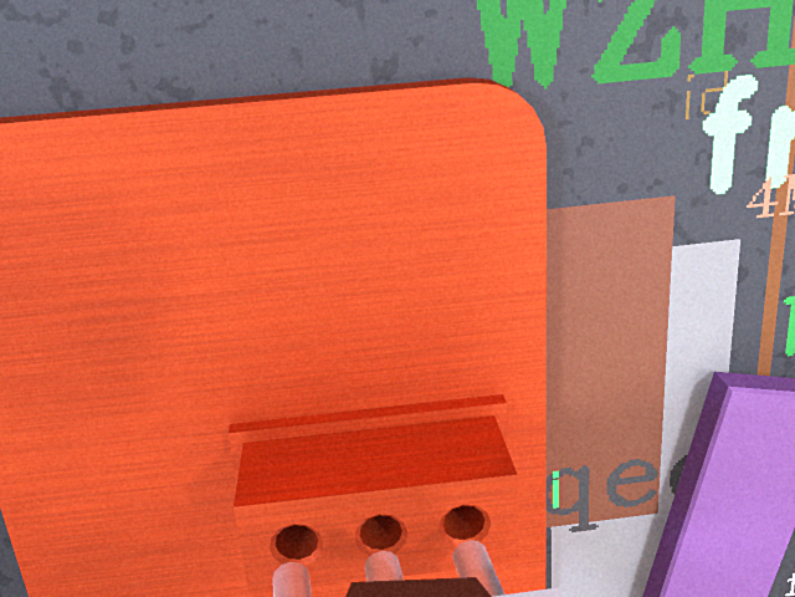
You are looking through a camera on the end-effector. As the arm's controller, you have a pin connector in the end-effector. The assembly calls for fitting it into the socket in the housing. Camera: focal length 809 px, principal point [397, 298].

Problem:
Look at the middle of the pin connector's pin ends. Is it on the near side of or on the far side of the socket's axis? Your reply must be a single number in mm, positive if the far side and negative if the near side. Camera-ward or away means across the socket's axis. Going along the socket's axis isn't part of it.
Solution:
-1.1
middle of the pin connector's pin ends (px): [381, 565]
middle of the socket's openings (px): [381, 535]
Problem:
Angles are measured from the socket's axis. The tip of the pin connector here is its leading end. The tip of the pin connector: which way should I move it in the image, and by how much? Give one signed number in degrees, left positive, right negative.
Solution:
-5°
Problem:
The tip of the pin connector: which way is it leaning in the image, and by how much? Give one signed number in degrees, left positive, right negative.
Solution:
5°
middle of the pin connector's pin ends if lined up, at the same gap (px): [385, 571]
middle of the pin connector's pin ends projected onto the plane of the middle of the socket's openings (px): [378, 530]
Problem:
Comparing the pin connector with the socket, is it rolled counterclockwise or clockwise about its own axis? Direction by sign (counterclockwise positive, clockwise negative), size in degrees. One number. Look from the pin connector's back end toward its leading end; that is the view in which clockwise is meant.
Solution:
-4
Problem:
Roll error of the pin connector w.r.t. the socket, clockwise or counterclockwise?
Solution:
clockwise
